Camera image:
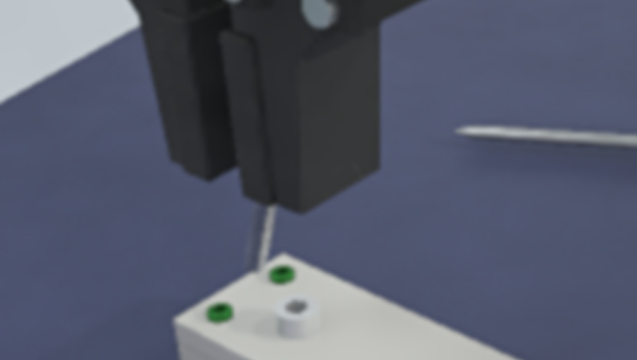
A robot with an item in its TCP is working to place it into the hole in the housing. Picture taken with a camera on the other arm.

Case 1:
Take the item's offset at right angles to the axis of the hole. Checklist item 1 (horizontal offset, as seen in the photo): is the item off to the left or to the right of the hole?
Left

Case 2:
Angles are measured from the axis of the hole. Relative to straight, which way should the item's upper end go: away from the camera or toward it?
Its upper end should go away from the camera.

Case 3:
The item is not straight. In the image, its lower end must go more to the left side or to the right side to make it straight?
right
